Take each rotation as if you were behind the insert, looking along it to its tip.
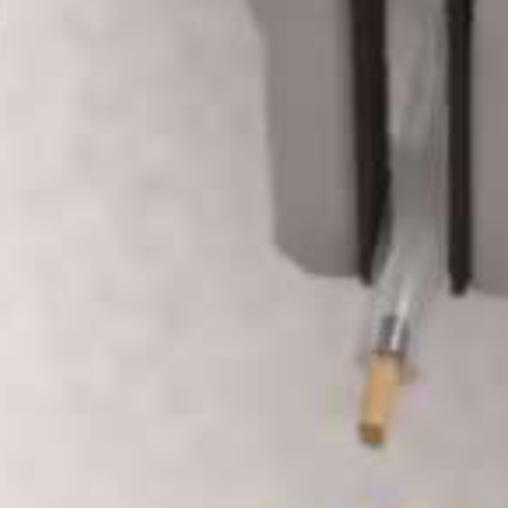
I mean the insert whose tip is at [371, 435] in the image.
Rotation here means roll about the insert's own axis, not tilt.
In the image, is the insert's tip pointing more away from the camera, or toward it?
toward
